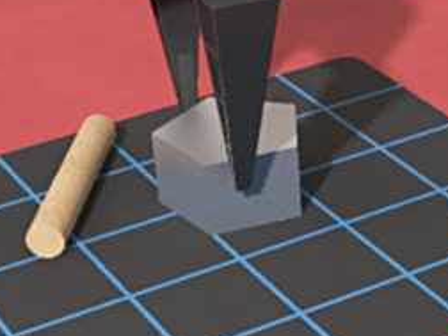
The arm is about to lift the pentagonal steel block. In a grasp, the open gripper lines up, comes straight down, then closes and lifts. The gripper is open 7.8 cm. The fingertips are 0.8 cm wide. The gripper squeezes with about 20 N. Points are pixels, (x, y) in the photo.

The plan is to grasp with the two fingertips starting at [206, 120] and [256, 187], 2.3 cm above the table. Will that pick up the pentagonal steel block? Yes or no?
Yes
